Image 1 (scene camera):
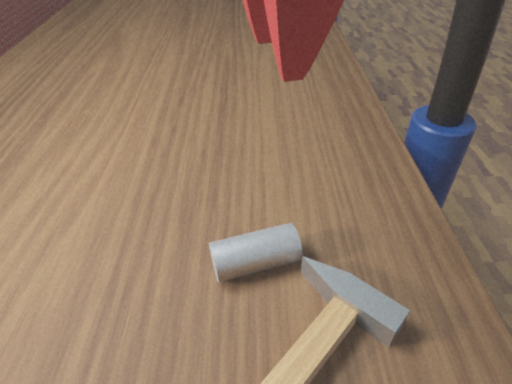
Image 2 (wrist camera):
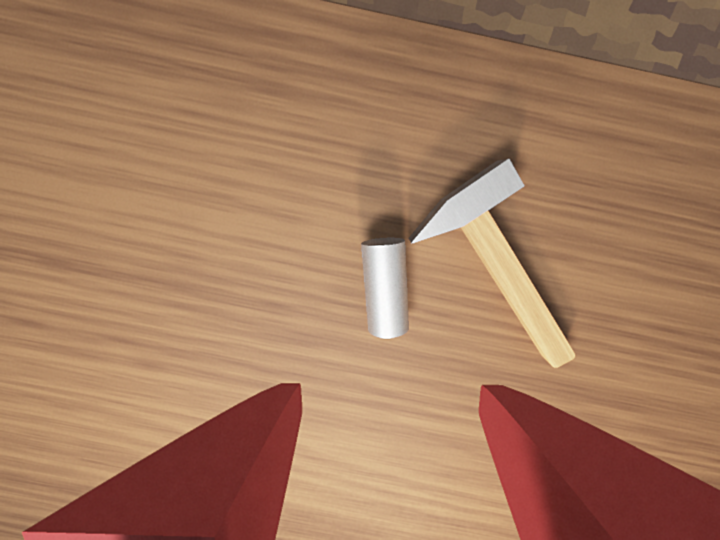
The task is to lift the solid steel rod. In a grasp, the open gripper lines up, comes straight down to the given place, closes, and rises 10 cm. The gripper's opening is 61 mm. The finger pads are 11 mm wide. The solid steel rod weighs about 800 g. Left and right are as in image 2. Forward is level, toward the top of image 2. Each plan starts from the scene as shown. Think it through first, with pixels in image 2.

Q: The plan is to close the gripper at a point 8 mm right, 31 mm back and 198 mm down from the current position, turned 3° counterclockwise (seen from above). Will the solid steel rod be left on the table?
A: Open fingertips: (354, 295) and (418, 291)
Their height above the table: 12 mm
Way in: clear.
The fingers overlap it by 28 mm from their tips.
Width at the pads: 39 mm
Once gripped, the pads press on it head-on.
Weight: about 800 g
Center of mass: (385, 286), 9 mm horizontally from the middle of where it's gripped
The pads can hold that.
Answer: No

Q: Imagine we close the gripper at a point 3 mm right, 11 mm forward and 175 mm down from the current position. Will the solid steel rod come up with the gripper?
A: Open fingertips: (346, 256) and (418, 255)
Their height above the table: 35 mm
Way in: clear.
The fingers overlap it by 5 mm from their tips.
They meet a corner or a slope.
That's too steep for friction to hold.
Answer: No.

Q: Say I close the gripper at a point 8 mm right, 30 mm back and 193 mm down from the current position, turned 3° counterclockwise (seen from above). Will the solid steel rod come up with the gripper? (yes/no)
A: Open fingertips: (354, 295) and (418, 291)
Their height above the table: 17 mm
Way in: clear.
The fingers overlap it by 23 mm from their tips.
Width at the pads: 39 mm
Once gripped, the pads press on it head-on.
Weight: about 800 g
Center of mass: (385, 286), 8 mm horizontally from the middle of where it's gripped
The pads can hold that.
Answer: yes

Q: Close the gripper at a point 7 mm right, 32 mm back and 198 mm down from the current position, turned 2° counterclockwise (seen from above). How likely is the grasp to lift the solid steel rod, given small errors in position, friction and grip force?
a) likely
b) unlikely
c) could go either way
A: Open fingertips: (353, 295) and (416, 293)
Their height above the table: 11 mm
Way in: clear.
The fingers overlap it by 28 mm from their tips.
Width at the pads: 39 mm
Once gripped, the pads press on it head-on.
Weight: about 800 g
Center of mass: (385, 286), 10 mm horizontally from the middle of where it's gripped
The pads can hold that.
Answer: a
